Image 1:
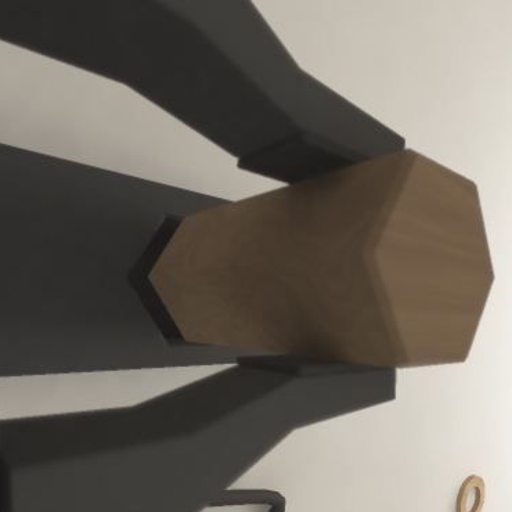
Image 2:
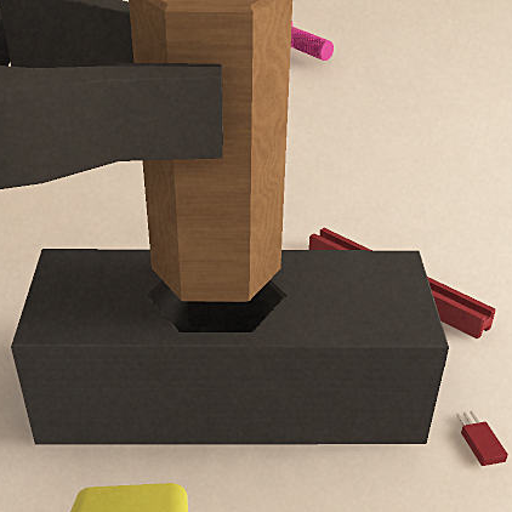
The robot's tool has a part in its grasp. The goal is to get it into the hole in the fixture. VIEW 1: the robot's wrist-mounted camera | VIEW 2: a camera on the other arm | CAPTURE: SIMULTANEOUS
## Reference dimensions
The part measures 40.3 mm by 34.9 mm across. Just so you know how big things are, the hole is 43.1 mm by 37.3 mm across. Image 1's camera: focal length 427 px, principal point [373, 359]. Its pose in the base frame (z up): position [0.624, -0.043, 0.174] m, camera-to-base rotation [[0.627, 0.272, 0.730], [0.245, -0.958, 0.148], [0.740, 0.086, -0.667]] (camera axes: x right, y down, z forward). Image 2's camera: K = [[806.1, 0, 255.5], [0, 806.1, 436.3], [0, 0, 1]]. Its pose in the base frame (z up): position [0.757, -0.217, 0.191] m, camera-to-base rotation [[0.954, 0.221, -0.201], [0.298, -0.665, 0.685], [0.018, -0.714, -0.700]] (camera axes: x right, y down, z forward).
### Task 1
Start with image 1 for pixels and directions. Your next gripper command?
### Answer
It's lined up and straight, so push it straight in.
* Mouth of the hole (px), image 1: [202, 283]
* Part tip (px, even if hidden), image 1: [216, 283]
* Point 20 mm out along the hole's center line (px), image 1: [235, 281]
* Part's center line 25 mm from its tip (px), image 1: [263, 279]
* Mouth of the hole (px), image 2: [216, 295]
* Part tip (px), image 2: [216, 271]
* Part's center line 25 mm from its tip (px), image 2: [214, 198]
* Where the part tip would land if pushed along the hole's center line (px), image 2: [216, 295]
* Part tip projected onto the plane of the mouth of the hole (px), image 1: [203, 284]
